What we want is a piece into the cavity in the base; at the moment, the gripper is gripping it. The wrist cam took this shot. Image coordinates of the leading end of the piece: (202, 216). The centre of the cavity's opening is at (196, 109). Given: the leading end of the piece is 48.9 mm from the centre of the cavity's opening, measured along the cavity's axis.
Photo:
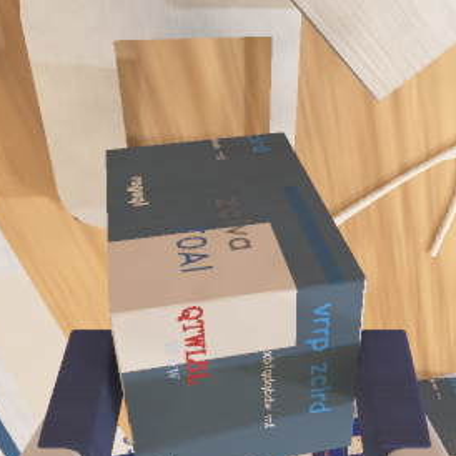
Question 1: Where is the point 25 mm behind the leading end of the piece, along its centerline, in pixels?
(213, 262)
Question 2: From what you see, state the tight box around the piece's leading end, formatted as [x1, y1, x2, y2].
[105, 131, 283, 292]
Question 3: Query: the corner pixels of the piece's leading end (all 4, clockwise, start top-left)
(105, 149), (283, 131), (282, 271), (128, 292)
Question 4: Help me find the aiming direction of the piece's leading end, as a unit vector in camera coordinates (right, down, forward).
[-0.20, -0.53, 0.83]
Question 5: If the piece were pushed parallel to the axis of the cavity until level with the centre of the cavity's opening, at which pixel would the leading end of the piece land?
(197, 134)
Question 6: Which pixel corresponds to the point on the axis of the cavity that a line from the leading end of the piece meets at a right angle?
(201, 188)
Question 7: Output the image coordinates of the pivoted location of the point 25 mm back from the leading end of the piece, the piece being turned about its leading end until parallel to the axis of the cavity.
(205, 270)
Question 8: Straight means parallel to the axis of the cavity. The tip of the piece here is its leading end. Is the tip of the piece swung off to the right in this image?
No.
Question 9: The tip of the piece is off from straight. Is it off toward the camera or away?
away
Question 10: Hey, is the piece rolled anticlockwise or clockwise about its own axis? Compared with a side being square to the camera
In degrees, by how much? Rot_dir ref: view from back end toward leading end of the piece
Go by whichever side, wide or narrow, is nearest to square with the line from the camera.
8 degrees clockwise
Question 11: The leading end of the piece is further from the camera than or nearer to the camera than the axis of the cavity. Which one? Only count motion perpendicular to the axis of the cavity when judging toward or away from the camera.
further
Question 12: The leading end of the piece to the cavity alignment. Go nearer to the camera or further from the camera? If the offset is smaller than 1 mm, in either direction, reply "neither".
nearer
